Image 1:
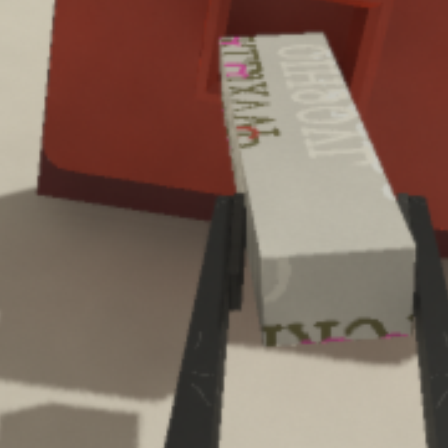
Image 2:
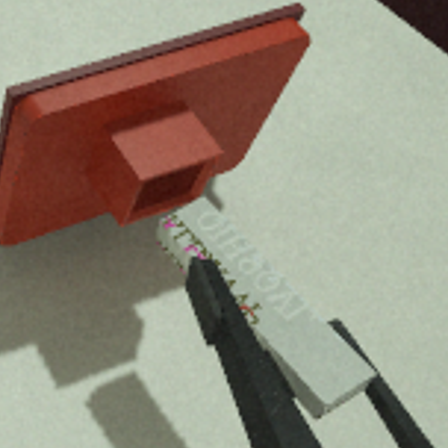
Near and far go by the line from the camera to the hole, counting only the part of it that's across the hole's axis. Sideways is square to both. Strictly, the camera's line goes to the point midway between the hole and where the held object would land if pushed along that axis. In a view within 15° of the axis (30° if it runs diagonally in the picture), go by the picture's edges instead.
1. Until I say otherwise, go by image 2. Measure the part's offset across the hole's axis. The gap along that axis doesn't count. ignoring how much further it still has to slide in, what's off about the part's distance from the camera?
it's too close
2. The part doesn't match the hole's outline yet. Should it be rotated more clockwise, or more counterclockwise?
It should be rotated more clockwise.
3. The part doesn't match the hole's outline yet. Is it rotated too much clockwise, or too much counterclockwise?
It's rotated too much counterclockwise.
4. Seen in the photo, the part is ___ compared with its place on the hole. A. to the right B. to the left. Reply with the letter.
B
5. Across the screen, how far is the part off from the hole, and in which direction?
3 mm to the left
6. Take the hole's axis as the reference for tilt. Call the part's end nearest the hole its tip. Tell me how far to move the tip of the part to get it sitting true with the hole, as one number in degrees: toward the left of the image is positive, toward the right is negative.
-7°
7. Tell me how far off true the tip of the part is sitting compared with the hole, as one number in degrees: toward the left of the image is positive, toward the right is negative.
7°
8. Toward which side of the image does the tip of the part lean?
Left
